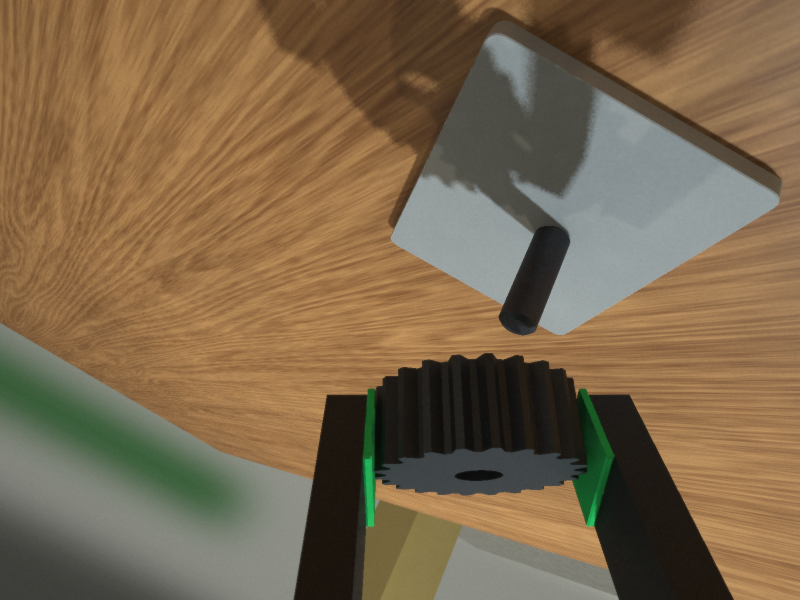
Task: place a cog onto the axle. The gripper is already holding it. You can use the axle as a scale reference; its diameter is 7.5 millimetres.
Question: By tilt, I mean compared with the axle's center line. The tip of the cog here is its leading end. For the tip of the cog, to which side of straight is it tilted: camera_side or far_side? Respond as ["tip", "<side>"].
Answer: ["tip", "far_side"]
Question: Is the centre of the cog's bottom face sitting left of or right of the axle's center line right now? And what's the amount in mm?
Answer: 2.3 mm left
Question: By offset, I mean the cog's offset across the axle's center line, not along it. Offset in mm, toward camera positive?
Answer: 4.7 mm
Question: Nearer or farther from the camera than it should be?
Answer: nearer
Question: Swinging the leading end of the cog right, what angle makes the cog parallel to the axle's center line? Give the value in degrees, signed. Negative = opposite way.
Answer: 25
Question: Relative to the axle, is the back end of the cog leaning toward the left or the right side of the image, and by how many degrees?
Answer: Toward the right side, 25 degrees
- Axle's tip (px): (515, 326)
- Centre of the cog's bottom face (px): (473, 393)
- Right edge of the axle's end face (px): (529, 332)
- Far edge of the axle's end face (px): (512, 333)
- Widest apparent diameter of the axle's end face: 30 px
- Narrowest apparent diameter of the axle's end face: 14 px
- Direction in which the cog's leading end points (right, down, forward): [0.00, -0.87, 0.49]
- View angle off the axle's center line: 62°
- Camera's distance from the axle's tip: 10.9 cm
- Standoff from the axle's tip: 17.4 mm
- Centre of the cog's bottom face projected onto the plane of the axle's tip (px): (508, 310)
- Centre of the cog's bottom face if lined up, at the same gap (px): (482, 407)
